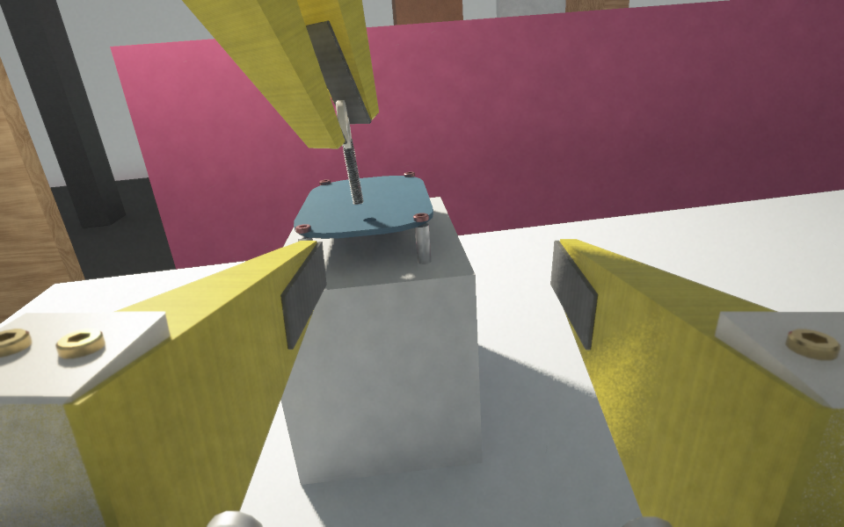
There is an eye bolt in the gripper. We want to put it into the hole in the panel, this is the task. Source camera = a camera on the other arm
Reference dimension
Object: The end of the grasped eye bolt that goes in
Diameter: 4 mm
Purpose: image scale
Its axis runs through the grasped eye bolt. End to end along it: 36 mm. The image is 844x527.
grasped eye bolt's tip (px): (358, 203)
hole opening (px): (370, 219)
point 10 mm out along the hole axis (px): (366, 192)
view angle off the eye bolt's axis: 71°
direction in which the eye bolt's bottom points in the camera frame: [0.11, 0.88, 0.46]

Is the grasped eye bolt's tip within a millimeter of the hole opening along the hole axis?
no
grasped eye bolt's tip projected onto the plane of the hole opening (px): (360, 217)
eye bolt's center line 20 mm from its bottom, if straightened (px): (351, 146)

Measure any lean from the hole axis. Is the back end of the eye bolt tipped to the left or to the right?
left

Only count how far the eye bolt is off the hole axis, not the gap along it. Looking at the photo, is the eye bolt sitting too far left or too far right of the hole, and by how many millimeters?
Too far left, 3.3 mm

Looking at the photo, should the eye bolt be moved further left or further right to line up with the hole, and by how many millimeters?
Further right, 3.3 mm

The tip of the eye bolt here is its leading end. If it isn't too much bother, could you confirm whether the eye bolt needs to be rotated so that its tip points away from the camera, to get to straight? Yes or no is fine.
No

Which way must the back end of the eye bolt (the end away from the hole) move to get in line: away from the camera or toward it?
Away from the camera

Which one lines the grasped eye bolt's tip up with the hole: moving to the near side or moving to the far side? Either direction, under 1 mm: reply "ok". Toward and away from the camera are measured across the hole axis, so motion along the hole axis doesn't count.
near side

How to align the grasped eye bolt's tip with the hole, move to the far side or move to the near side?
near side
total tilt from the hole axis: 5°
